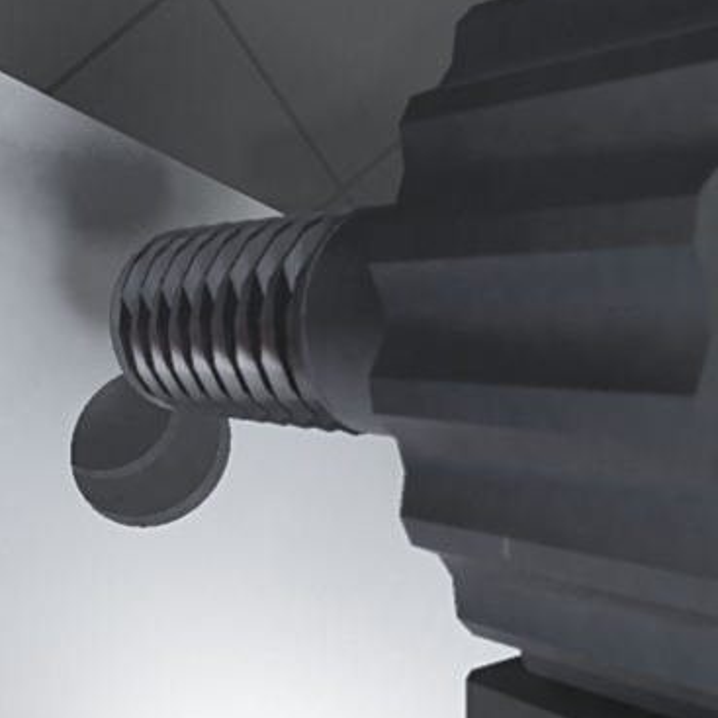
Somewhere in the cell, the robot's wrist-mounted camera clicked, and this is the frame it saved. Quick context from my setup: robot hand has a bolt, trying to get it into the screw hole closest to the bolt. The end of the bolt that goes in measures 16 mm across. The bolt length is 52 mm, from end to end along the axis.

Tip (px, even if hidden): (180, 320)
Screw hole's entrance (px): (152, 447)
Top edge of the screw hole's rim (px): (153, 365)
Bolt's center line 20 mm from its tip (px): (358, 320)
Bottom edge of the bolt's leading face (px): (187, 403)
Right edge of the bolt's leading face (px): (243, 316)
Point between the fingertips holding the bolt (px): (542, 320)
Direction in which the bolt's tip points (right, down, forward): [-0.55, 0.00, 0.84]
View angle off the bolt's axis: 38 deg
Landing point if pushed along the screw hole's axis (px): (143, 299)

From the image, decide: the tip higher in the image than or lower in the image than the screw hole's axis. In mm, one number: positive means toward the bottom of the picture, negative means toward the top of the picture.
-15.0

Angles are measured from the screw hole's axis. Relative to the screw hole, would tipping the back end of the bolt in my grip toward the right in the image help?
No

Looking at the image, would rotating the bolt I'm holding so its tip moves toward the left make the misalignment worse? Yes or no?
Yes

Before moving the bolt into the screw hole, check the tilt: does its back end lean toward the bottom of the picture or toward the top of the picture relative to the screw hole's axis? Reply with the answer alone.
Up

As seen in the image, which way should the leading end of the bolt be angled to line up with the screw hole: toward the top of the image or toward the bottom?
top

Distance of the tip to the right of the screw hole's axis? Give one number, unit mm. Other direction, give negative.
-1.1
